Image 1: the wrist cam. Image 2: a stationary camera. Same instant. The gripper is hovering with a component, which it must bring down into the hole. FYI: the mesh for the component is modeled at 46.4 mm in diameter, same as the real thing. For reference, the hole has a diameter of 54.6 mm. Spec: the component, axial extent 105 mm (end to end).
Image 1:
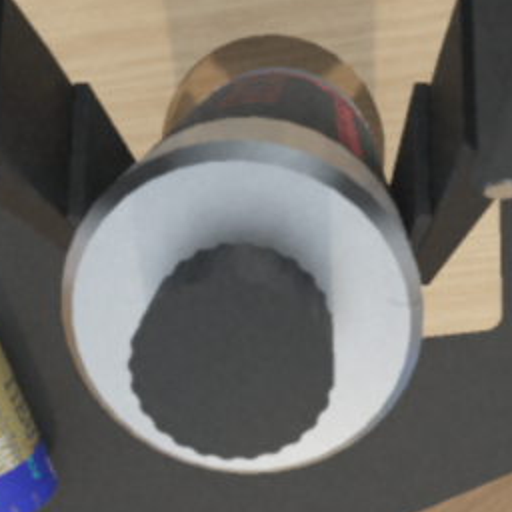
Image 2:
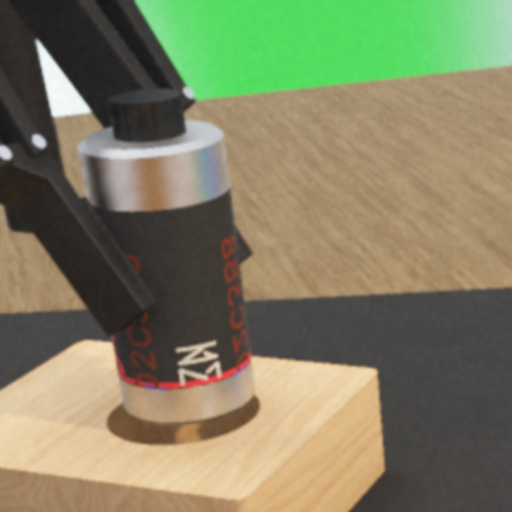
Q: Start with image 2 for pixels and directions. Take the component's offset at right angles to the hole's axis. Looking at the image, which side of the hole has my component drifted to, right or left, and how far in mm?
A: Right, 2.9 mm
